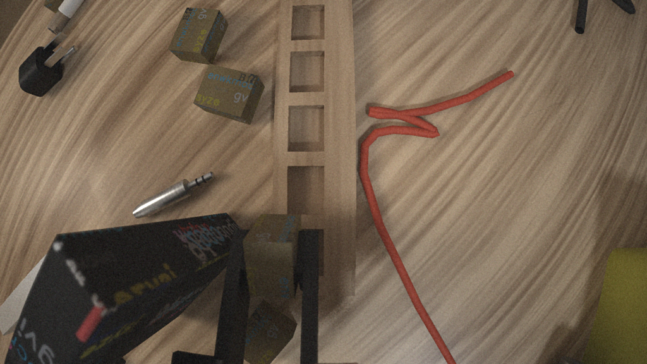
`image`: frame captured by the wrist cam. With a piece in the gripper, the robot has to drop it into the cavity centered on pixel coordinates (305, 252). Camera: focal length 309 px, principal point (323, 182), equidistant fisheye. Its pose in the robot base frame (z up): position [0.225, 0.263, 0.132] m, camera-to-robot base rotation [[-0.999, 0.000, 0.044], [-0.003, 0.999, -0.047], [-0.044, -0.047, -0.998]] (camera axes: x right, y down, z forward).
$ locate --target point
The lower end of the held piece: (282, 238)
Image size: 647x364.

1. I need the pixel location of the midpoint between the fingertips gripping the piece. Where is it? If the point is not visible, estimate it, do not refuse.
(278, 241)
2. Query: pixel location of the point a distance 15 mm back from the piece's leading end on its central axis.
(274, 257)
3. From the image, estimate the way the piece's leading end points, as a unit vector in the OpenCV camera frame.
[0.04, -0.23, 0.97]
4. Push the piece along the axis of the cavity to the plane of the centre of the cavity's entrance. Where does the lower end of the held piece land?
(288, 233)
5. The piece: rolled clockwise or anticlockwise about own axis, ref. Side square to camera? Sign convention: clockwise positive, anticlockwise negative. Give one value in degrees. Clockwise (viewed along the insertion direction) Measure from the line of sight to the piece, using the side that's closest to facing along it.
-23.4
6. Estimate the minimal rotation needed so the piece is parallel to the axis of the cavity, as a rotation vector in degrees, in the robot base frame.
[16, 0, 0]
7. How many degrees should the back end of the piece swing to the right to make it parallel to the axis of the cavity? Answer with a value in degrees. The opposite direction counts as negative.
0.0
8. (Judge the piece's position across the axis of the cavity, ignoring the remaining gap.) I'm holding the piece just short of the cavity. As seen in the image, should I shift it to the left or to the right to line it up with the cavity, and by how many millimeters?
To the right, 6.9 mm
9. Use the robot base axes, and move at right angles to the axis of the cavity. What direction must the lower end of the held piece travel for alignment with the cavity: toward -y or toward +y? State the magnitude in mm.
7.7 mm +y
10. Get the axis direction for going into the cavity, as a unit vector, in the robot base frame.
[0.00, 0.00, -1.00]
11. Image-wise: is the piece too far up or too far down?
Too far up
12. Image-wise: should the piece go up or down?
Down
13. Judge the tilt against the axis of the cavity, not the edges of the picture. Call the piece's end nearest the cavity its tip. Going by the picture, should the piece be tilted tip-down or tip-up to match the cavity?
tip-down
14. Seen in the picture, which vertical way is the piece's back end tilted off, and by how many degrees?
Down, 16.2°
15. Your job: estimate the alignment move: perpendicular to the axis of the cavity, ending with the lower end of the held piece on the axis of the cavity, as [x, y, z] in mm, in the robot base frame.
[-6.9, 7.7, 0.0]
